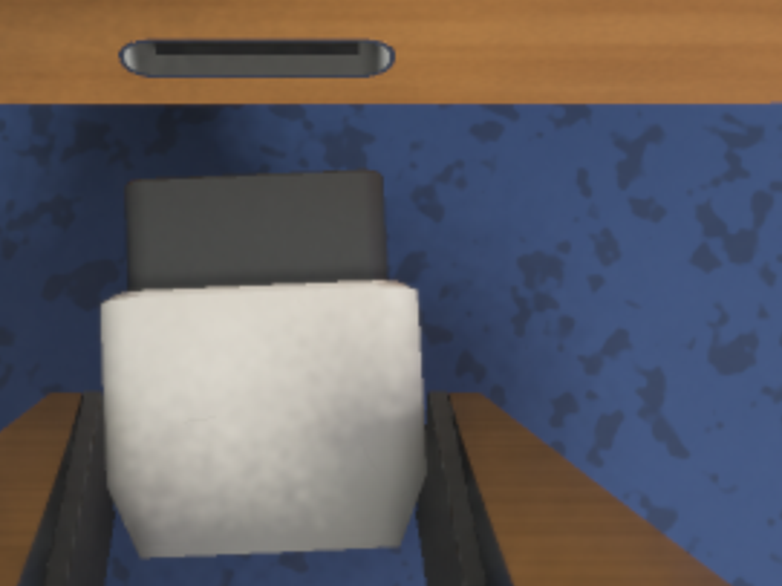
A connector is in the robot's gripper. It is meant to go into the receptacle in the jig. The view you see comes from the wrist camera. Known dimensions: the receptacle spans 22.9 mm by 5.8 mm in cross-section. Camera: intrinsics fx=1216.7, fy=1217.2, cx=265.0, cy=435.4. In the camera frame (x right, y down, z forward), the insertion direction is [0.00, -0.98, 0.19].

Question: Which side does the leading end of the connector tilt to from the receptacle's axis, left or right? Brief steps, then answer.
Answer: Leading end at (253, 181)
30 mm back along its center line: (269, 533)
If it were straight, that would be at (252, 531)
The difference has a component of 16.6 px right
At about 12.16 px/mm, that's 16.6 / 12.16 = 1.4 mm
Its tail end leans asin(1.4 / 30) = 3° that way, so its leading end points left
Final answer: left

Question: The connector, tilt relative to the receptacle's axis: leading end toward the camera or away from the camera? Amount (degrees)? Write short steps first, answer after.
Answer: If it were straight, the connector would be seen about 67° from end-on
It's seen about 73° from end-on
Its tail end leans 73 - 67 = 6° away from the camera, so its leading end points toward the camera
Final answer: 6° toward

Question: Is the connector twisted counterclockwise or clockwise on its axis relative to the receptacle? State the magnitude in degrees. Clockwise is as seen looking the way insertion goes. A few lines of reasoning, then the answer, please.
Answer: Across its leading end, its midline runs from (124, 187) to (382, 176)
Matched to the receptacle, that would run from (124, 187) to (382, 176)
So it's rolled about 0°
Final answer: 0°

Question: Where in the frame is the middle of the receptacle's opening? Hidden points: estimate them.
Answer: (257, 58)

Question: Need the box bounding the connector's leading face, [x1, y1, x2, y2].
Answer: [121, 167, 385, 195]

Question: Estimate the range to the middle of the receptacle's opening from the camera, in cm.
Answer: 11.1 cm

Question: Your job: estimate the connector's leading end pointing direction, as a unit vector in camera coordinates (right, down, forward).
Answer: [-0.04, -1.00, 0.08]

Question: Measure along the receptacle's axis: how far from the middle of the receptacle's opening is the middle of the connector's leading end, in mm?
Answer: 11.1 mm

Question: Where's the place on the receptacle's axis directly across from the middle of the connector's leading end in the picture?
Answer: (257, 179)

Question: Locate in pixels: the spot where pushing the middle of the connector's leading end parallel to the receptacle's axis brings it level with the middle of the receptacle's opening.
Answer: (253, 61)
